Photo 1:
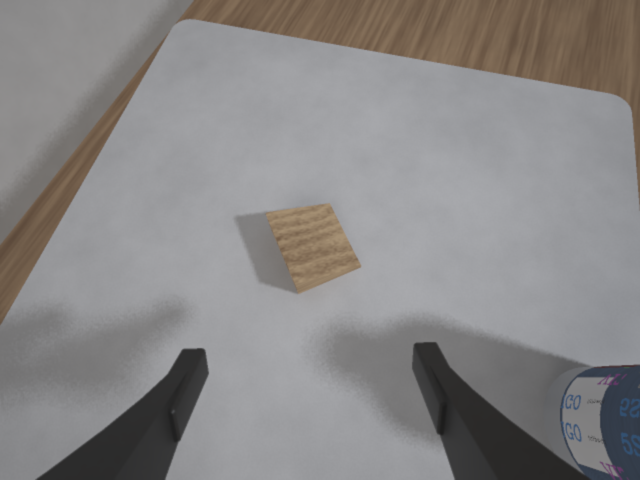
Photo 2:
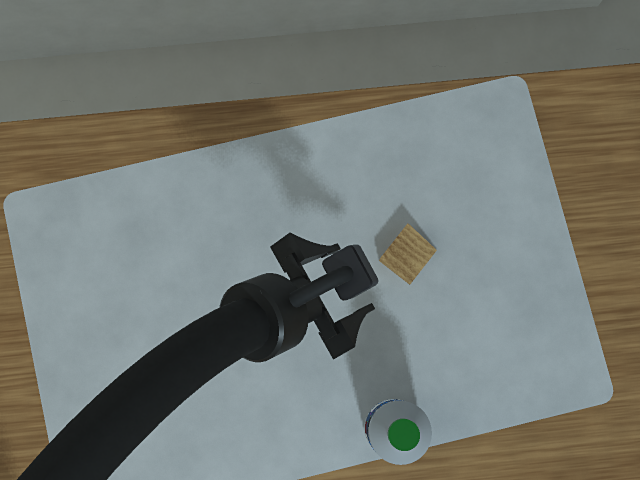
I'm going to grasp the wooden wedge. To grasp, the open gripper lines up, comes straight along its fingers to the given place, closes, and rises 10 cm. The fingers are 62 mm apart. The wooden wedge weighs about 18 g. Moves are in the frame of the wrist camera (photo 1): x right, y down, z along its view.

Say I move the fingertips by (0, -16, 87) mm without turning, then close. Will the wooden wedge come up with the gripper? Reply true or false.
false

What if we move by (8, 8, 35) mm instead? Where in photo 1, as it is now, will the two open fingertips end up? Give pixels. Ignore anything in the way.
(256, 351) and (409, 347)

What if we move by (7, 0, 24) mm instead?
(247, 338) and (413, 334)
